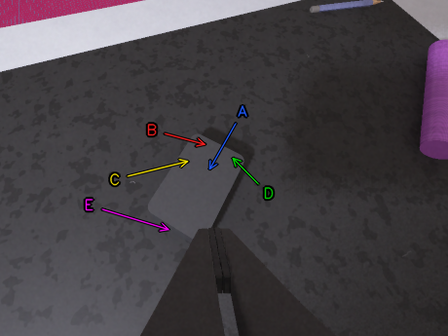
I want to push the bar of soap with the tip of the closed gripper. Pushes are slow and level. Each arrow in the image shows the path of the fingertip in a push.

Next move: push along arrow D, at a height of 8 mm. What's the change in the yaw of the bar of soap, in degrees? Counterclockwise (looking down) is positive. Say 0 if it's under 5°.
18
